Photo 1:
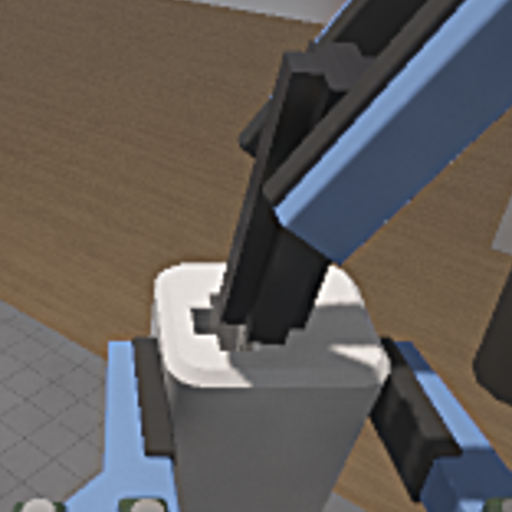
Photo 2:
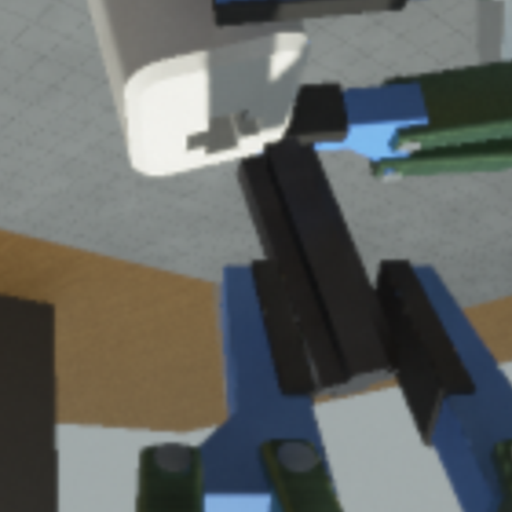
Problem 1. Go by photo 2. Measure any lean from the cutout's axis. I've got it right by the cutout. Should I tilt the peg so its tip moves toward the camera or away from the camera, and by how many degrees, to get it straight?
Tip toward the camera, 3°

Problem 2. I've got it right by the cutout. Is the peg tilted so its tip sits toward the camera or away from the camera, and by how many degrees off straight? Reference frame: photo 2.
Tip away from the camera, 3°

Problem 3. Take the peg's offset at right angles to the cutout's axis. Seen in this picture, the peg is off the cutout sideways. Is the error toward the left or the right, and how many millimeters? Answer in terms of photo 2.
Toward the right, 7 mm

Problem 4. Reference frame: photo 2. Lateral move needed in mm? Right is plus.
-7 mm

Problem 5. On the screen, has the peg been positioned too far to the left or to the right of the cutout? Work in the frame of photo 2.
It has been positioned too far to the right.
